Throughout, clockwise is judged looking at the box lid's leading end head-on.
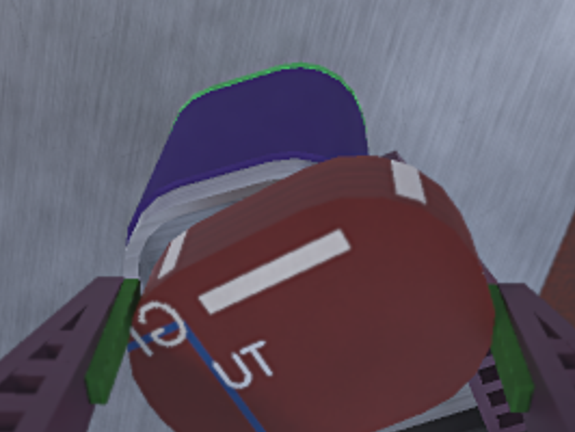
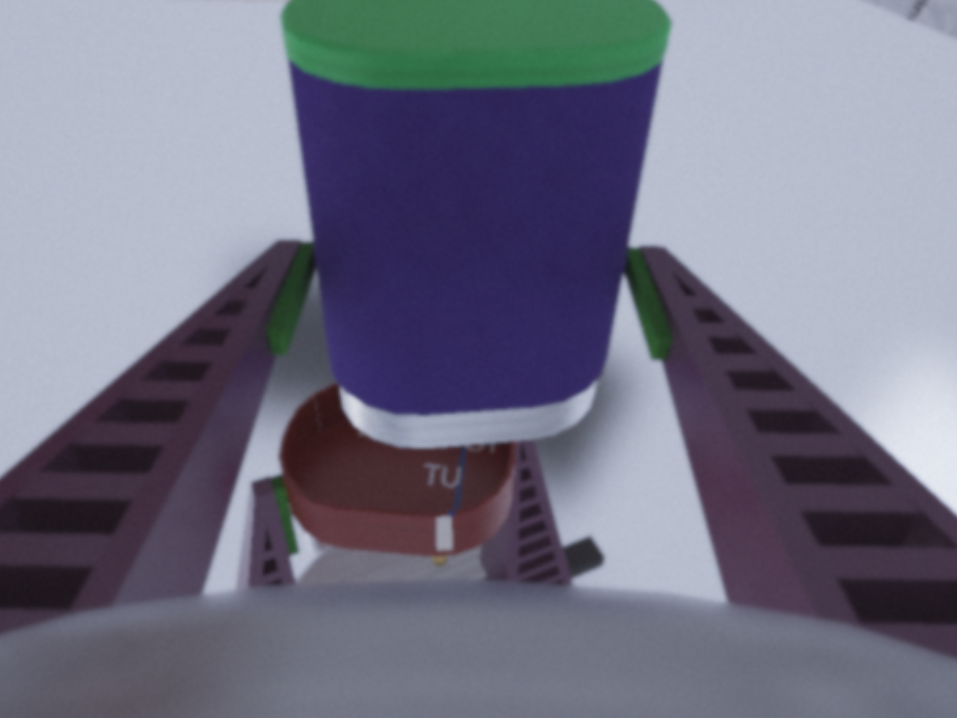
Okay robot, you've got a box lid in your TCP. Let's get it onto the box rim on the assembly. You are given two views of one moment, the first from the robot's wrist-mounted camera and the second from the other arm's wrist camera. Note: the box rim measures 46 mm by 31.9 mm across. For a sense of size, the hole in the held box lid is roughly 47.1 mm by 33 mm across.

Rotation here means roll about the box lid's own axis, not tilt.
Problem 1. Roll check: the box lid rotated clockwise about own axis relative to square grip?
Yes

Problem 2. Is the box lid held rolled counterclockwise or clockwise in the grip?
Clockwise
